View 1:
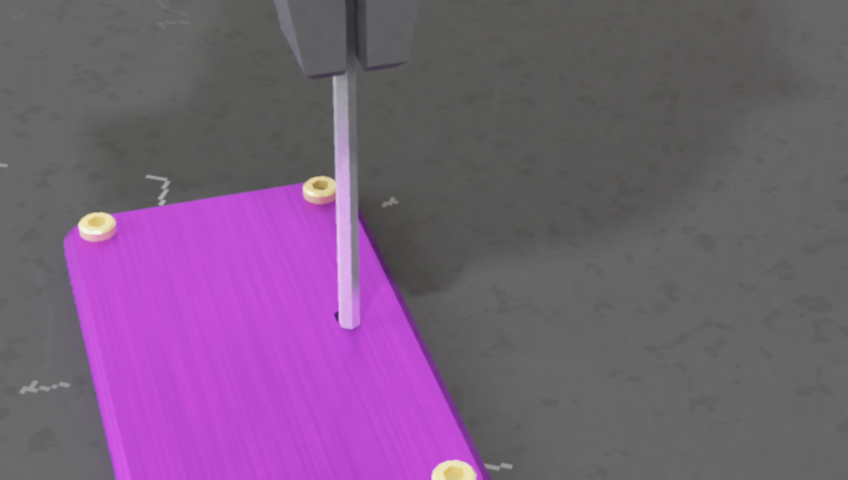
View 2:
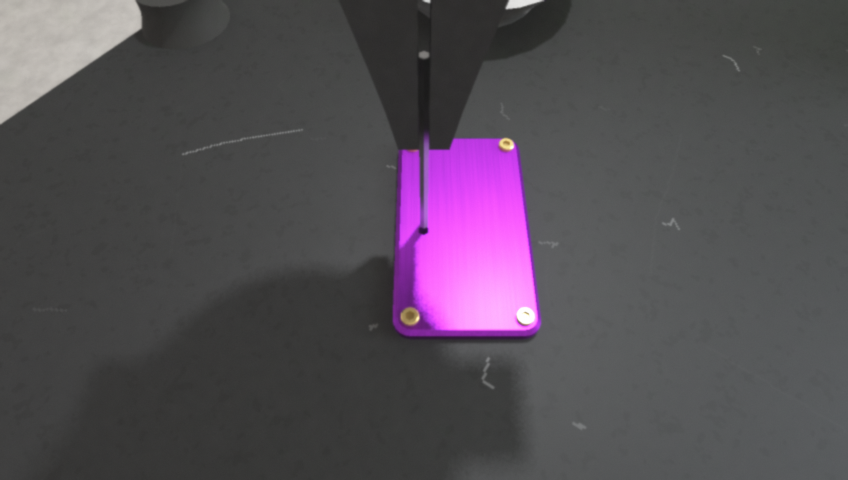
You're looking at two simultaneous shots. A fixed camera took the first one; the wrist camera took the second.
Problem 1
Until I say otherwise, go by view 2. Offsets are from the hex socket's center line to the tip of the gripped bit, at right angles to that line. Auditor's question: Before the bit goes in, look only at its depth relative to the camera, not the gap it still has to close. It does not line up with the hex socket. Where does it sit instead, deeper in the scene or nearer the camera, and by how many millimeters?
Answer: Deeper in the scene, 2 mm
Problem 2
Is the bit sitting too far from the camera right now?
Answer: Yes
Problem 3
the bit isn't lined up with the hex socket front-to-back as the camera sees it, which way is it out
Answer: back, away from the camera
